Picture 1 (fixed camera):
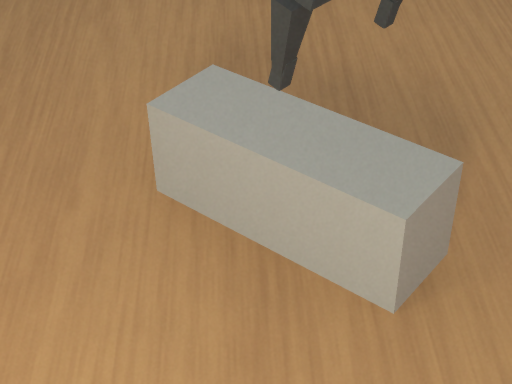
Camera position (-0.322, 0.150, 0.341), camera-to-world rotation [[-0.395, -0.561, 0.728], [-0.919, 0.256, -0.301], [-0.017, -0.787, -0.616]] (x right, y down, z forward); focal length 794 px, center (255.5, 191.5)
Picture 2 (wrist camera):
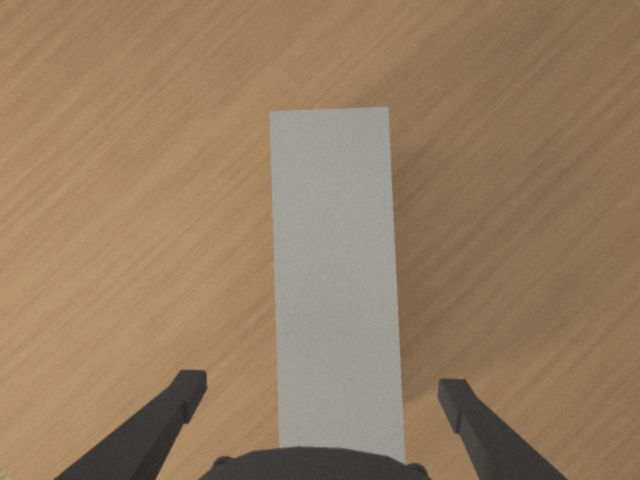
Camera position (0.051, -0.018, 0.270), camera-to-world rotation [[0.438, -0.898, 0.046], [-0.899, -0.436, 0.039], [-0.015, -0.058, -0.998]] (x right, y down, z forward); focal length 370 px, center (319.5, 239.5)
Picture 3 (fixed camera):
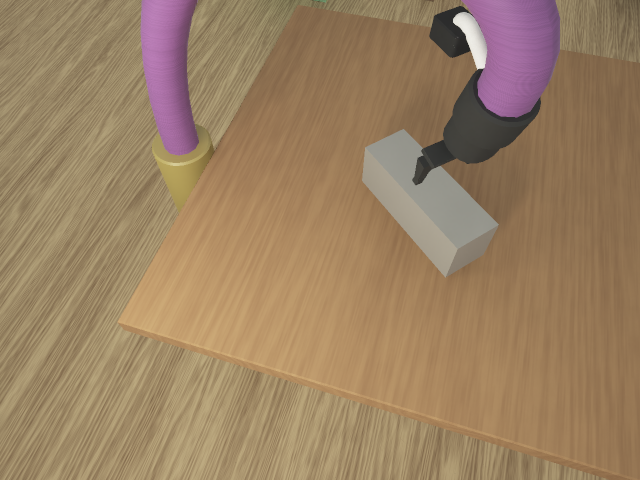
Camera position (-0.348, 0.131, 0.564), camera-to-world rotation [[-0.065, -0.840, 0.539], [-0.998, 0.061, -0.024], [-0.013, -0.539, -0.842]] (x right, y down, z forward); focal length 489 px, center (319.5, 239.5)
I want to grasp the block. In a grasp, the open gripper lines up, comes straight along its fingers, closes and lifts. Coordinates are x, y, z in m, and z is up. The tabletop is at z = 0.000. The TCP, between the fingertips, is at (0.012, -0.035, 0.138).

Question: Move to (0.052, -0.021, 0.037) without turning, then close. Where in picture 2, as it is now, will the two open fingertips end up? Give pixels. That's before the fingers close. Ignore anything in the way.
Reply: (266, 260) and (394, 264)

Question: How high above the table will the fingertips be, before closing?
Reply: 0.037 m

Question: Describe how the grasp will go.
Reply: It's held firmly, and lifts cleanly.

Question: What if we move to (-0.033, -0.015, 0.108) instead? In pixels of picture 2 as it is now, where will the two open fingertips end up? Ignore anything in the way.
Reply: (139, 431) and (327, 438)

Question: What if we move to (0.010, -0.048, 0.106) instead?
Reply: (254, 373) and (439, 379)

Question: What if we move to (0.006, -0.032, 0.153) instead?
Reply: (173, 408) and (434, 417)
